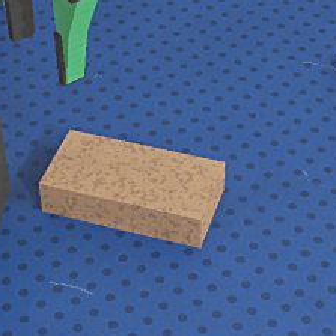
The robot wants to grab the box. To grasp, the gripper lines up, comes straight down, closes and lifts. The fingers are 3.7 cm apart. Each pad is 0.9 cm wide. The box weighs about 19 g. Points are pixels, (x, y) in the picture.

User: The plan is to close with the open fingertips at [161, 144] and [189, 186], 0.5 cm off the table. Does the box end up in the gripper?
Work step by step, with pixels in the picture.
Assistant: Way in: a finger hits the box at [203, 167].
Answer: No.
